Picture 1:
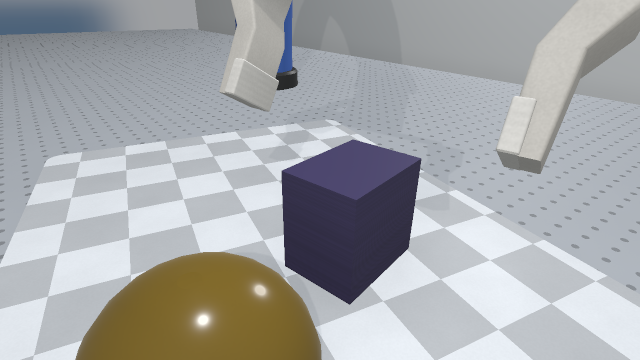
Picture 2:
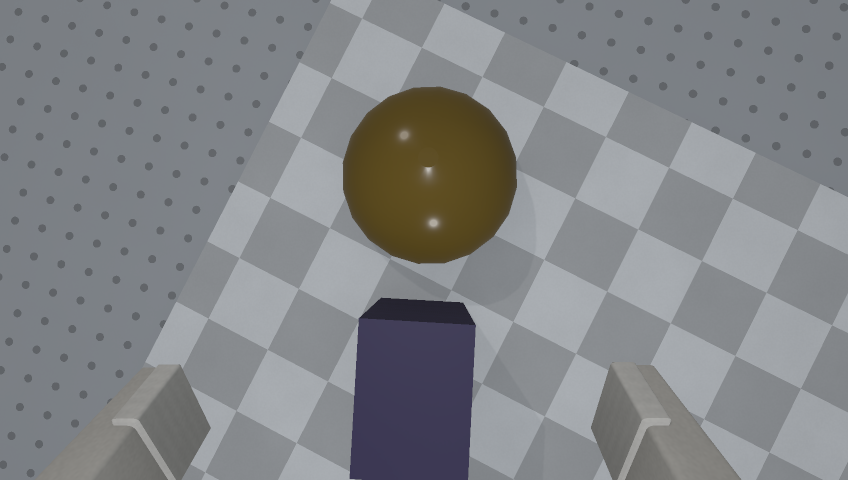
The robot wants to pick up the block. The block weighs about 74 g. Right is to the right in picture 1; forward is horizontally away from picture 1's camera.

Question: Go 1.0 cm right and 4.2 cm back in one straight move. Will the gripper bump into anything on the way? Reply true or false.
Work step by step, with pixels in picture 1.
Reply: Path of the gripper's tip: [351, 125] to [402, 176]
Height above the table: 6.6 cm to 6.6 cm
Nothing is in the way.
Answer: false
